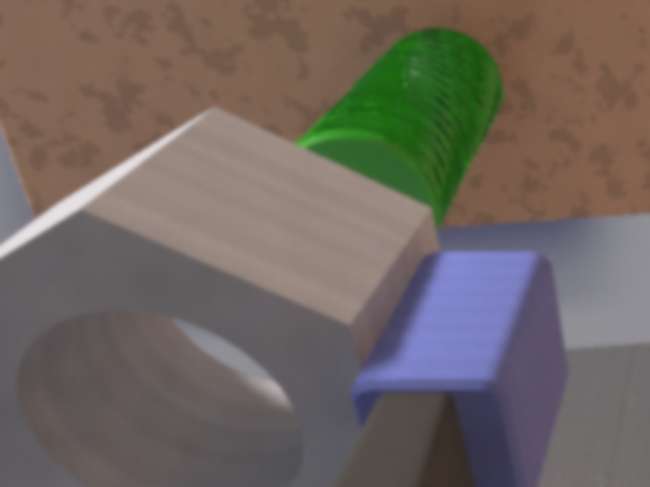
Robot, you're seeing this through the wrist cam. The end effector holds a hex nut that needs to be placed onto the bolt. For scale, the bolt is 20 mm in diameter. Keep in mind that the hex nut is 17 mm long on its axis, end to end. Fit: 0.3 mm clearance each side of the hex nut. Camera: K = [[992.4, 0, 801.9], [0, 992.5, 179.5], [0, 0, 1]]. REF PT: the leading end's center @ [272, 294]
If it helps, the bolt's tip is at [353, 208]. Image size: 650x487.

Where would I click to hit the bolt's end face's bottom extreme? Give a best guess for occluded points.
[366, 274]
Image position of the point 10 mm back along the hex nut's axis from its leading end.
[212, 364]
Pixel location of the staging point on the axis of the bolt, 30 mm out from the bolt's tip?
[255, 343]
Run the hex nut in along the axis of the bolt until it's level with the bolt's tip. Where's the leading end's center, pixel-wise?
[371, 163]
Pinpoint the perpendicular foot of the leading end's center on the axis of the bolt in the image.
[251, 349]
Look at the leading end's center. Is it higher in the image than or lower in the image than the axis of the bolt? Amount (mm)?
5.7 mm higher
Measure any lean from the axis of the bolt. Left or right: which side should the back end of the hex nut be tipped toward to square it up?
Right
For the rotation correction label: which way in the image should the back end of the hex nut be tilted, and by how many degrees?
Right, 7.1°
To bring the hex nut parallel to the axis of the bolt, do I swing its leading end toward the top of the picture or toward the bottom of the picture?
down
